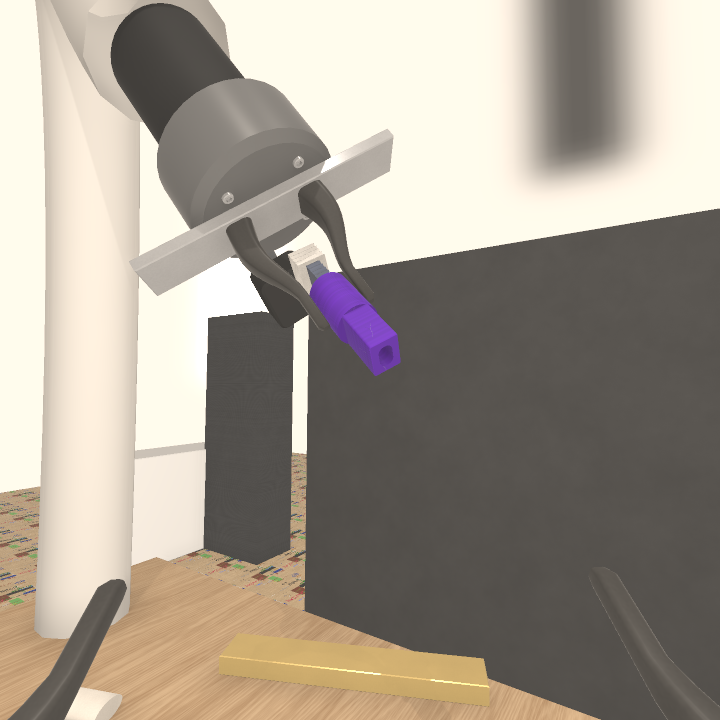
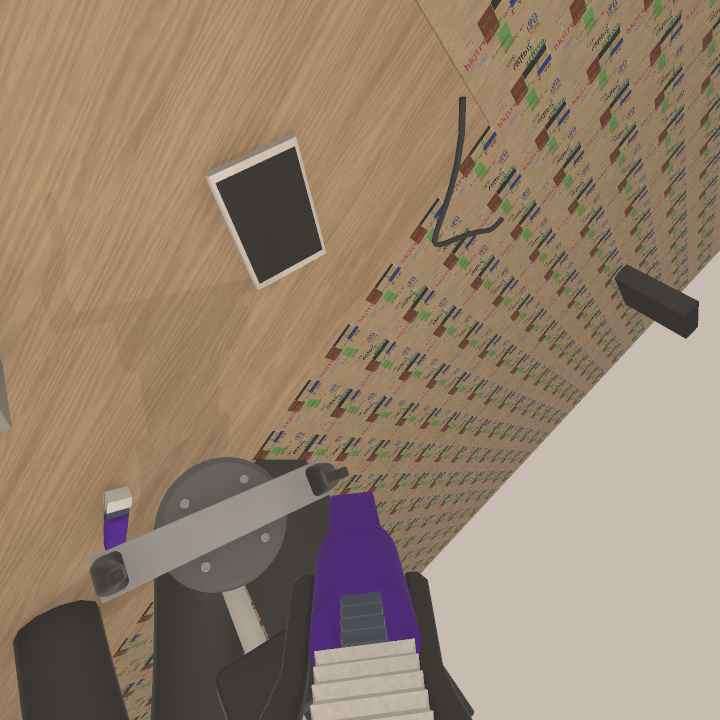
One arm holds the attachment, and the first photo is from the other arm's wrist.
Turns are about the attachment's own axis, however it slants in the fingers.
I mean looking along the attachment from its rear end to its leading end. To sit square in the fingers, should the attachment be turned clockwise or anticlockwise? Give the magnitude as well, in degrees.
clockwise, 5°

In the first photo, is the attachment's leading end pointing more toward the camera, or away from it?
toward

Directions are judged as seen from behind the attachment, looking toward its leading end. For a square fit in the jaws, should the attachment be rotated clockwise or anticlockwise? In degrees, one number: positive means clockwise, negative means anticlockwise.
5

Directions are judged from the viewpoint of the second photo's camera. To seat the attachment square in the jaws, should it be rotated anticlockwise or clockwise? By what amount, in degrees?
clockwise, 5°

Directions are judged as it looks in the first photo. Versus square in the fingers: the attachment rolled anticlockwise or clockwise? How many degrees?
clockwise, 5°
